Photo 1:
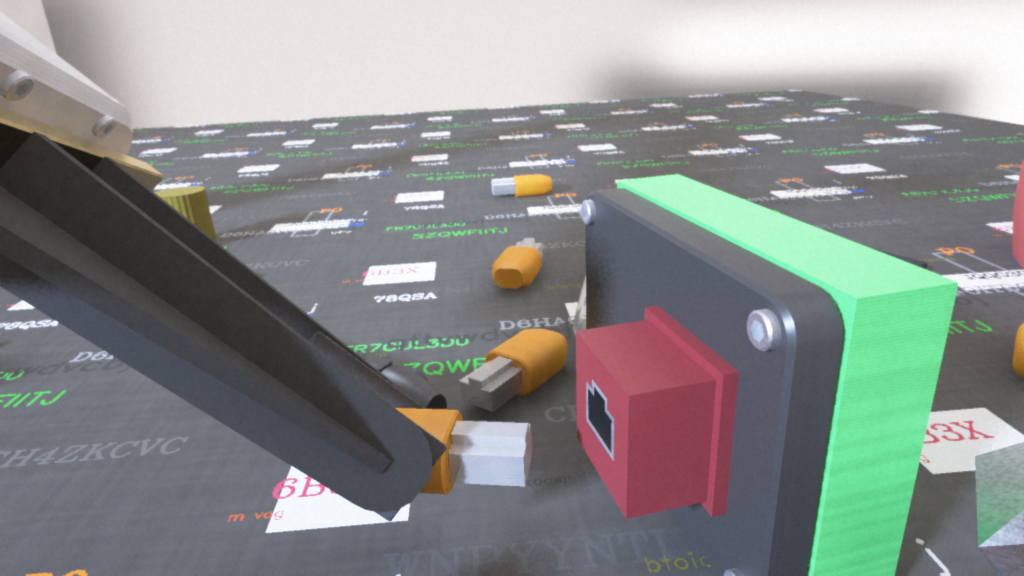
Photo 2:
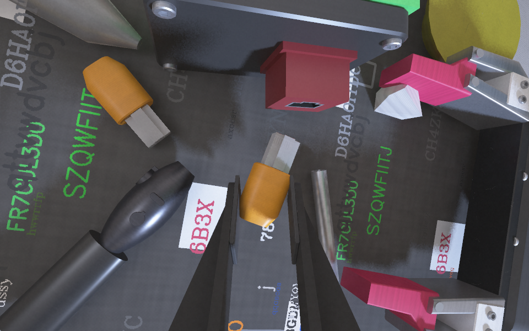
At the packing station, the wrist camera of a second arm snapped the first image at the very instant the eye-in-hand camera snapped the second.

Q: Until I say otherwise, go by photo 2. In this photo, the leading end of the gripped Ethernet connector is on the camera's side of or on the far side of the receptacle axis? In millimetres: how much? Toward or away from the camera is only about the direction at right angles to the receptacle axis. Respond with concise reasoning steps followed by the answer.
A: Photo 2: tip at [286, 137], receptacle at [304, 105]
Photo 1: tip at [528, 454], receptacle at [599, 419]
Let g be the gap along the axis, d the offset away from photo 2's camera, and s the offset to the right in photo 2
s ≈ -7.5 mm
In photo 2 it looks 13.8 mm out along the axis: 0.98 g + 0.19 d + 0.01 s = 13.8
In photo 1 it looks 4.1 mm across the axis (down is positive): 0.98 d + 0.22 s = 4.1
Solving: g = 13.0 mm, d = 5.9 mm
So: 5.9 mm to the far side

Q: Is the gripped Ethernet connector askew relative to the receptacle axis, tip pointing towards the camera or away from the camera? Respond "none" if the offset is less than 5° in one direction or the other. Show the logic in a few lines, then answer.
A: If it were straight, the gripped Ethernet connector would be seen about 86° from end-on
It's seen about 78° from end-on
Its rear end leans 86 - 78 = 8° towards the camera, so its tip points away from the camera
So: away

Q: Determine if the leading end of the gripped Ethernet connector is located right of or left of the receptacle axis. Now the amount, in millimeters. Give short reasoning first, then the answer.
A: Tip at [286, 137], receptacle at [304, 105]
Gap along the axis ≈ 13.0 mm
Pushed straight in, it lands at [286, 108]
Its miss has a component of 17.7 px left
Scale that way ≈ 2.35 px/mm
Offset = 17.7 / 2.35 = 7.5 mm
So: 7.5 mm left

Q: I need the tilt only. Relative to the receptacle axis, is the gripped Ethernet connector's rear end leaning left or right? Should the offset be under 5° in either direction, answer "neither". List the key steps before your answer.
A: Tip at [286, 137]
30 mm back along its center line: [261, 201]
If it were straight, that would be at [285, 205]
The difference has a component of 23.7 px left
At about 2.28 px/mm, that's 23.7 / 2.28 = 10.4 mm
Its rear end leans asin(10.4 / 30) = 20° that way, so its tip points right
So: left

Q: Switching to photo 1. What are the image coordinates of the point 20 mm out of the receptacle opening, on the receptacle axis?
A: [497, 438]

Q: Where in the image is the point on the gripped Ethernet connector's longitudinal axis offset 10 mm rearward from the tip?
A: [479, 452]

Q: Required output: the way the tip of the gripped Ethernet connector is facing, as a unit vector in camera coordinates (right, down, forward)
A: [0.99, 0.00, -0.15]

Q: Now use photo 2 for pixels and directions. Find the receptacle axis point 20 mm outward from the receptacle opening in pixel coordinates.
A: [303, 153]

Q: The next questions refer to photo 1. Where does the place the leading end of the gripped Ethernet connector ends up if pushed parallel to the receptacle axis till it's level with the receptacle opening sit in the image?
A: [590, 442]

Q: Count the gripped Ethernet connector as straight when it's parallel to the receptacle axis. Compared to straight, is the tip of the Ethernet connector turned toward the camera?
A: Yes
